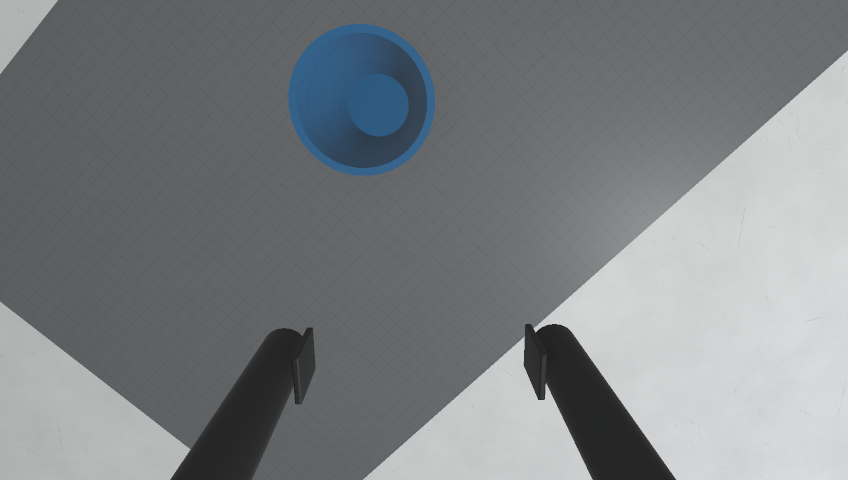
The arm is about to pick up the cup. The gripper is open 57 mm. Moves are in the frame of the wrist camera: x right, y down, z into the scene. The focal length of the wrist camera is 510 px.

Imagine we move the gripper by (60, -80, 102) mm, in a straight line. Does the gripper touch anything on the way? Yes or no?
No

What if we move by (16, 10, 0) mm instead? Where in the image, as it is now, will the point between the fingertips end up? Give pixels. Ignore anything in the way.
(477, 384)

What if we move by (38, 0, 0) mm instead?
(560, 346)

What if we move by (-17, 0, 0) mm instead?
(356, 346)

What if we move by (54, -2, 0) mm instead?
(617, 340)

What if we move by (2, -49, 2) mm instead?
(427, 165)

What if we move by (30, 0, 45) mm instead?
(502, 320)

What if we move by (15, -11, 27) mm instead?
(467, 296)

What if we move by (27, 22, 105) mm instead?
(478, 346)
